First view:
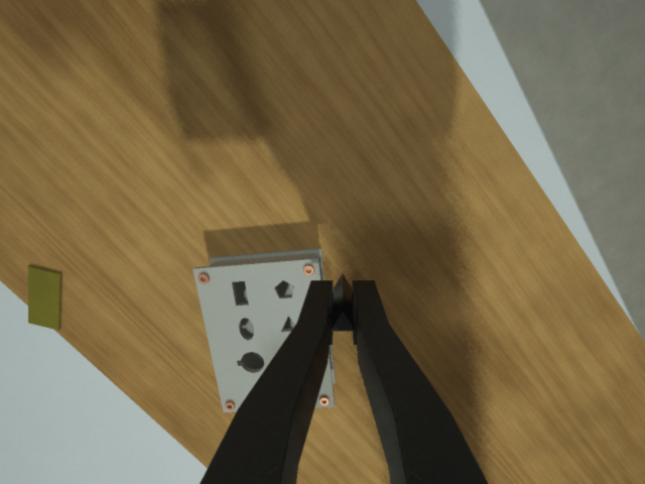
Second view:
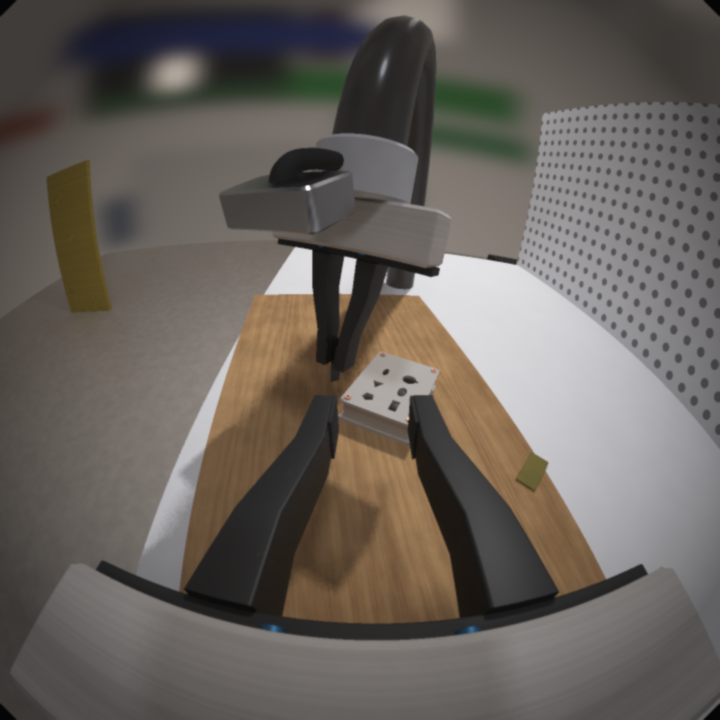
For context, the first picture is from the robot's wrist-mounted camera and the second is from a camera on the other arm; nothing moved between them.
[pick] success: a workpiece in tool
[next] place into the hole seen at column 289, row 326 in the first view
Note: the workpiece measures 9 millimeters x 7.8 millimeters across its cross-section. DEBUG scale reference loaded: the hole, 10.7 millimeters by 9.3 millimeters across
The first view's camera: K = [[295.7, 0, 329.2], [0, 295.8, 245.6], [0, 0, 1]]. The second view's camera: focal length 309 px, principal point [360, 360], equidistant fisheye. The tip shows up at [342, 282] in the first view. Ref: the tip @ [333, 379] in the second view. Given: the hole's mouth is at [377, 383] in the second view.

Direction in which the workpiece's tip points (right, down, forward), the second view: [-0.08, 0.83, 0.55]
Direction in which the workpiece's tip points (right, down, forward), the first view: [0.04, -0.24, 0.97]
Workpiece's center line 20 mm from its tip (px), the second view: [334, 360]
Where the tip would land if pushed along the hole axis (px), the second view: [333, 388]
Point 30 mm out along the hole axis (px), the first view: [278, 358]
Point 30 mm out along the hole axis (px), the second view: [381, 356]
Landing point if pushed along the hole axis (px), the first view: [342, 276]
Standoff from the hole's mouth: 10 mm
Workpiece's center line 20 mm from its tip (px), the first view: [342, 299]
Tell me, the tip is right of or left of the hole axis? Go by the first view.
Right
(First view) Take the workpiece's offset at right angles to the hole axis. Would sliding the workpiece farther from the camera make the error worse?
No
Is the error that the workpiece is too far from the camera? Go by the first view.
No
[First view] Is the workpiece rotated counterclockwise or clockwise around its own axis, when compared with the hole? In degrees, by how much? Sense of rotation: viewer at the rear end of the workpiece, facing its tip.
5° clockwise
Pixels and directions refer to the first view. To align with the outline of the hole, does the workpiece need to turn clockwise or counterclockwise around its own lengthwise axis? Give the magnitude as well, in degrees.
5° counterclockwise
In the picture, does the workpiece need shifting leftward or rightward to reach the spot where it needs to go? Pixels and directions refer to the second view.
It needs shifting rightward.
